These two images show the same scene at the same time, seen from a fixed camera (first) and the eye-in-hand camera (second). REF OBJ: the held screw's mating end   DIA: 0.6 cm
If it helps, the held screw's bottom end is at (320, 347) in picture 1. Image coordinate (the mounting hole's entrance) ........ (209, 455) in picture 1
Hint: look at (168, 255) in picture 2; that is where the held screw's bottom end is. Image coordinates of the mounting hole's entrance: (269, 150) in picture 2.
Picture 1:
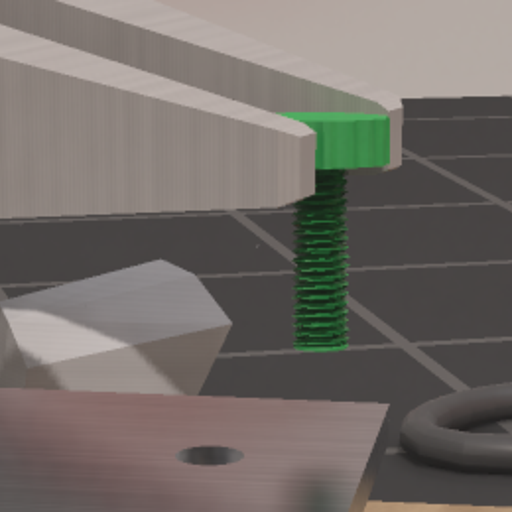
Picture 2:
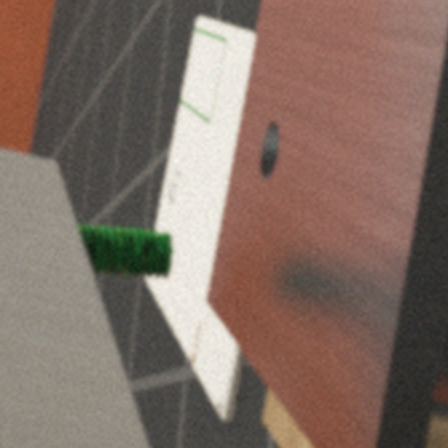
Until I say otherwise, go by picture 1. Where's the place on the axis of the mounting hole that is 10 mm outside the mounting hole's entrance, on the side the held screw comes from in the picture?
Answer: (208, 357)
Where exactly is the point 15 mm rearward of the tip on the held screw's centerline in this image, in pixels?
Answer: (320, 204)
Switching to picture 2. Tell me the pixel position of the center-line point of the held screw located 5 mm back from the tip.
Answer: (129, 252)
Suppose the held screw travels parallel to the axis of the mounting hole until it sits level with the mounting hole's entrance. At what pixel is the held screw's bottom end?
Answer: (226, 265)
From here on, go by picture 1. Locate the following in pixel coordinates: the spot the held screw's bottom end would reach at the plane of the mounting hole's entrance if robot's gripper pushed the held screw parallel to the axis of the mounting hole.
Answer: (320, 416)
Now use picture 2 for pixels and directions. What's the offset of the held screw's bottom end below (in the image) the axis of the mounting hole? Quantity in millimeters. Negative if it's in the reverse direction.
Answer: +14.3
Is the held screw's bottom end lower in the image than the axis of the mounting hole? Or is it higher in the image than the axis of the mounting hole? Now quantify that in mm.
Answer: Lower, 14.3 mm
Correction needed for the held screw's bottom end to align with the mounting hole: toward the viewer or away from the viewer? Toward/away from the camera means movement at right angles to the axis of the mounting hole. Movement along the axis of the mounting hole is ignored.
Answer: Toward
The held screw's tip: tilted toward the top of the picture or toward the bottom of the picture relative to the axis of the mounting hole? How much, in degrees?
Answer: Up, 5°
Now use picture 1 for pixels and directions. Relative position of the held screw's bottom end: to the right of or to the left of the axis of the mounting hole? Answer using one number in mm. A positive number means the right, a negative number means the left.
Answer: +11.3
